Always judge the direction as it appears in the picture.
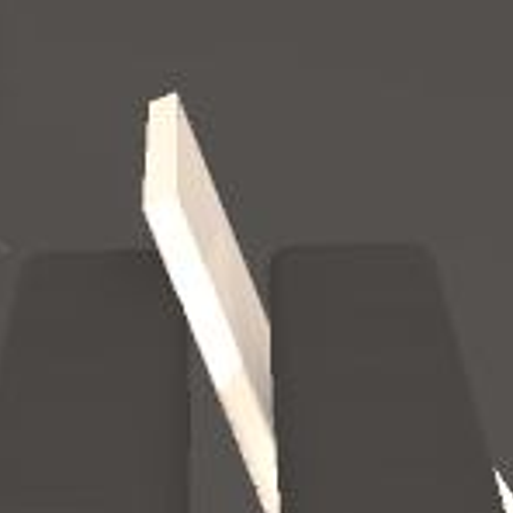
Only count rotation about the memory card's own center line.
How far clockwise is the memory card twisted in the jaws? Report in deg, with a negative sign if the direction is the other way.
-19.7
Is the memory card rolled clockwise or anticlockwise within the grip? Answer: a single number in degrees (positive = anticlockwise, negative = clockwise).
19.7
